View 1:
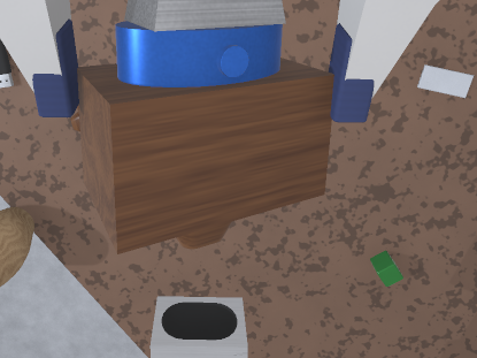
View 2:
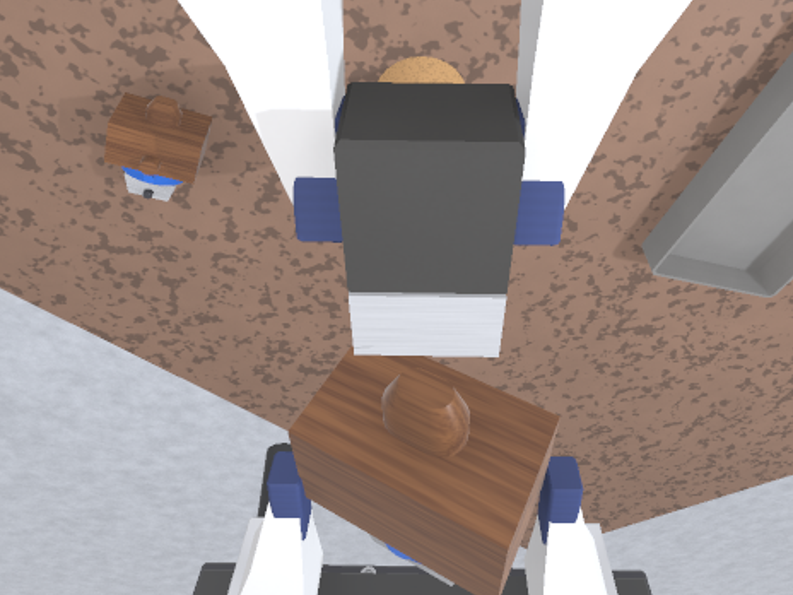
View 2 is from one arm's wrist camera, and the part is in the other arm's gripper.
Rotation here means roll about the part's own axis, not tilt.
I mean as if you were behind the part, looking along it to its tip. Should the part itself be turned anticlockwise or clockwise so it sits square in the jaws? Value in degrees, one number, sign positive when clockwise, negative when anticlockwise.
+26.9
